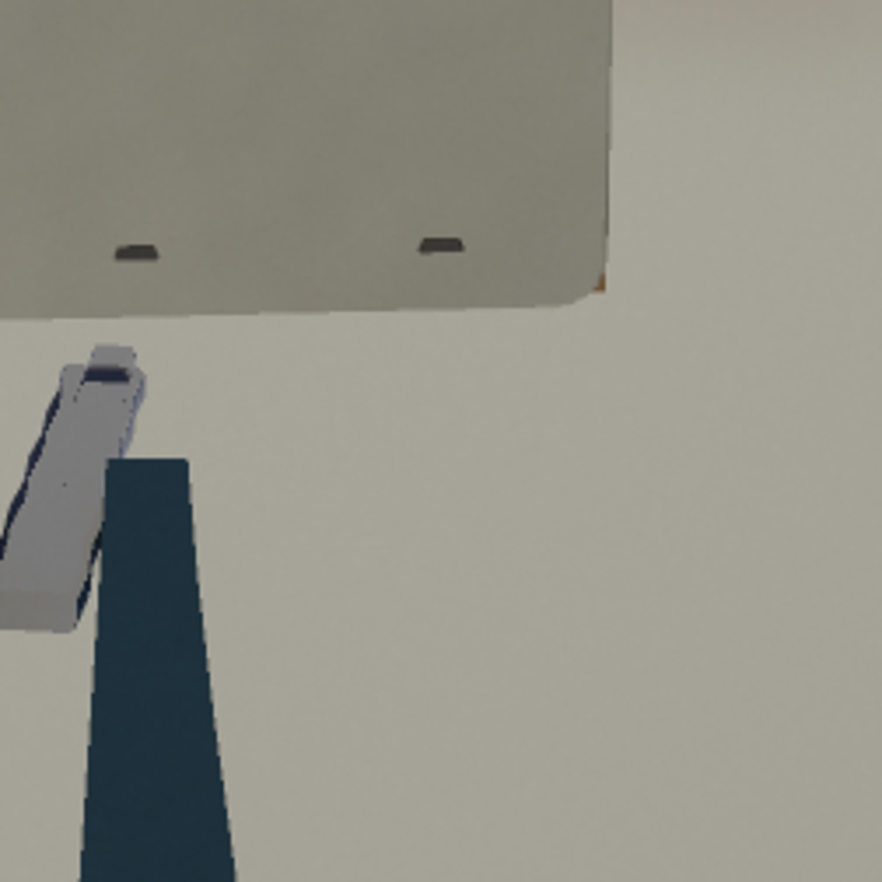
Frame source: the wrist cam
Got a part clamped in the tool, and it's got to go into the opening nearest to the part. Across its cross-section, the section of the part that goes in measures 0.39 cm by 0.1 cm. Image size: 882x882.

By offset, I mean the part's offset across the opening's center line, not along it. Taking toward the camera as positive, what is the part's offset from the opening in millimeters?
-1 mm
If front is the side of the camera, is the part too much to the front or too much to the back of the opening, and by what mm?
Too much to the back, 1 mm.
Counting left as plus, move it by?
-1 mm
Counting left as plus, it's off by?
1 mm
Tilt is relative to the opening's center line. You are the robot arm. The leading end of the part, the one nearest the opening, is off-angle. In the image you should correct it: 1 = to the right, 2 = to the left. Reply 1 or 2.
2
